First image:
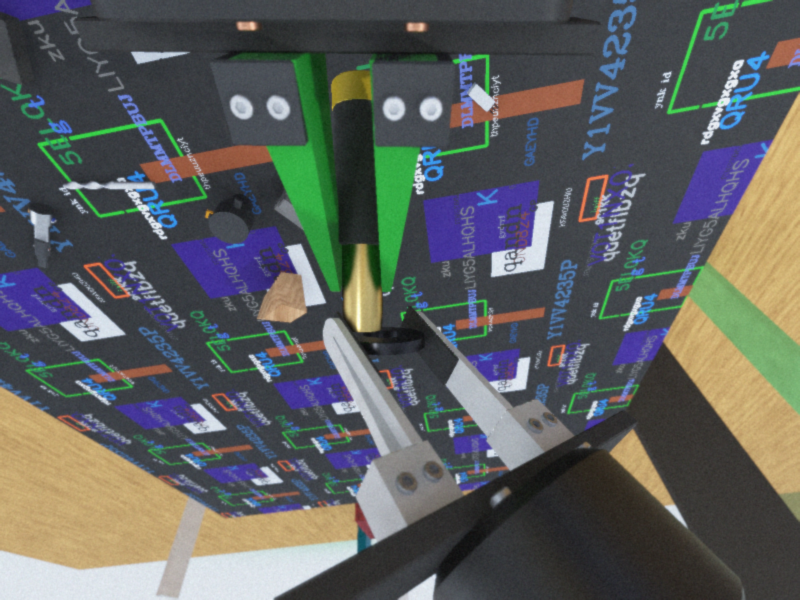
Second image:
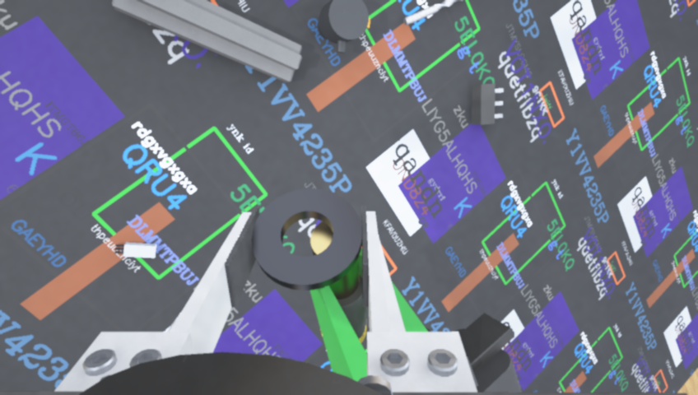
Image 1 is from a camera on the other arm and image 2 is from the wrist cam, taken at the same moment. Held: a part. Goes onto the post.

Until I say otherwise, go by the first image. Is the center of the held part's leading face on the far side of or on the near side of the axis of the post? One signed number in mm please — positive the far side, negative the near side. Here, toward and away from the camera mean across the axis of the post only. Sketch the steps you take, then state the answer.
The first image: leading end at (382, 333), post at (362, 328)
The second image: leading end at (308, 240), post at (334, 238)
Let g be the gap along the axis, d the offset away from the first image's camera, and s the offset to the right in the first image
s ≈ 7.6 mm
In the first image it looks 2.1 mm out along the axis: 0.98 g - 0.17 d = 2.1
In the second image it looks 0.4 mm out along the axis: 0.5 g + 0.78 d - 0.38 s = 0.4
Solving: g = 2.6 mm, d = 2.6 mm
Answer: +2.6
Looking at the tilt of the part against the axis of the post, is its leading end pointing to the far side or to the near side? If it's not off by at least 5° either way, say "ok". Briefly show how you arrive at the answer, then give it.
Leading end at (382, 333)
10 mm back along its center line: (382, 359)
If it were straight, that would be at (382, 359)
The difference has a component of 0.0 px to the near side
At about 0.67 px/mm, that's 0.0 / 0.67 = 0.0 mm
Its rear end leans asin(0.0 / 10) = 0° that way
Answer: ok
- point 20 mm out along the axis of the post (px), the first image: (362, 380)
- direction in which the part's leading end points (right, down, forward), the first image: [0.01, -1.00, -0.09]
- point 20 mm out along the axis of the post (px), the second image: (330, 202)
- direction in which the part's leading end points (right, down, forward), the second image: [0.03, 0.57, 0.82]
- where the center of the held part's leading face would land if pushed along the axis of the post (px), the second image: (309, 244)
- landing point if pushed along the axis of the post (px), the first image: (382, 327)
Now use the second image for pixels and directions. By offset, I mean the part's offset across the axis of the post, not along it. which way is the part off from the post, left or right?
left
